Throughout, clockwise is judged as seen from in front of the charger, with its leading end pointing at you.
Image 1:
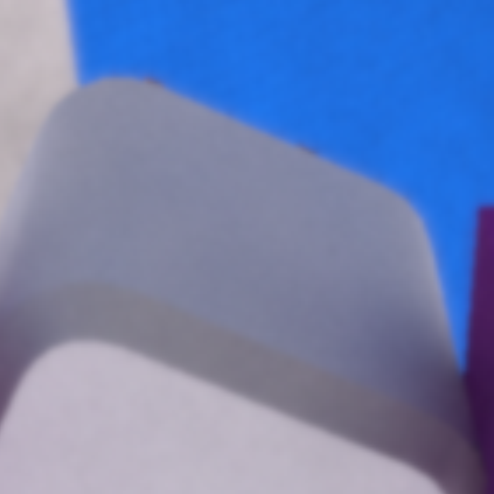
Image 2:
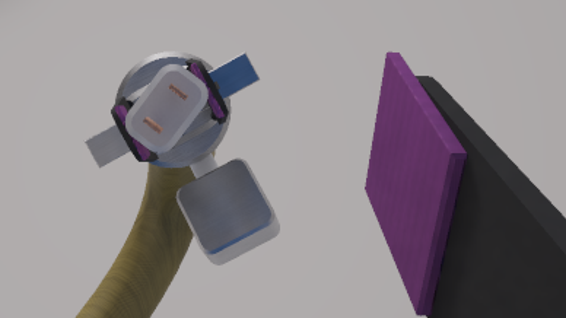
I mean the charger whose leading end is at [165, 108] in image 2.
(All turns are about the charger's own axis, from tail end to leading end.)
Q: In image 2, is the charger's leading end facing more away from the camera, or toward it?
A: toward
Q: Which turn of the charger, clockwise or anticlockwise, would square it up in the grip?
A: clockwise
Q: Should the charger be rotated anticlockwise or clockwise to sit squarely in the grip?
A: clockwise
